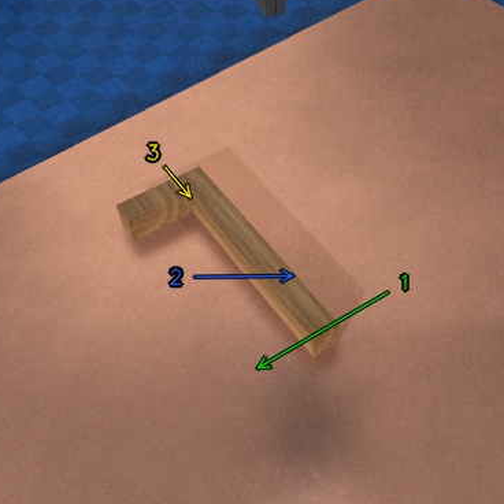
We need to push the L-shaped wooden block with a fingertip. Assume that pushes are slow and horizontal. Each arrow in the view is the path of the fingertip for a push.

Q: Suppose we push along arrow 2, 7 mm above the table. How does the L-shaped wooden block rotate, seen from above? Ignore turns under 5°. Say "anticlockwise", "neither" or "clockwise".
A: anticlockwise
